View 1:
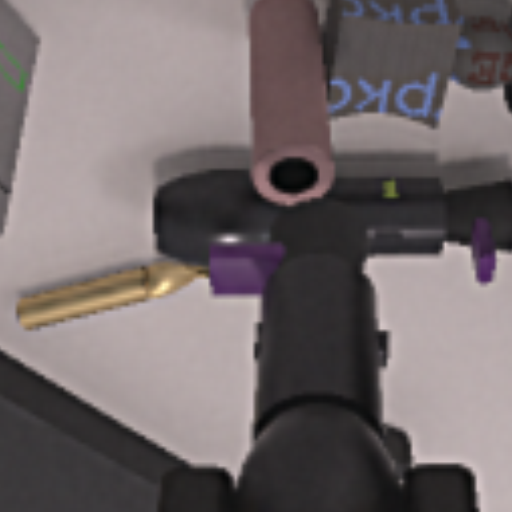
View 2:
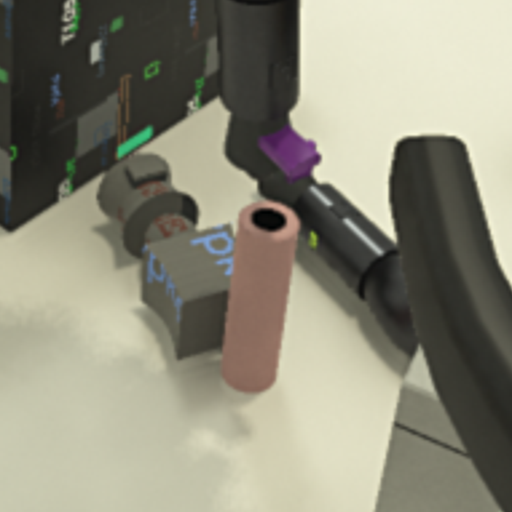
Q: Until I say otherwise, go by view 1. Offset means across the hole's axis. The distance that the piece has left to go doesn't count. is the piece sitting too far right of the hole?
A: yes

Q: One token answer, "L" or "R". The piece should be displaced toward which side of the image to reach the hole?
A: L

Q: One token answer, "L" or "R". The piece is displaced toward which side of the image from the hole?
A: R

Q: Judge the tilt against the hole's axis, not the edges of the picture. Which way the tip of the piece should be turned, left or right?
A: It should be turned to the left.

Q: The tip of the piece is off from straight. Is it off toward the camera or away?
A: away
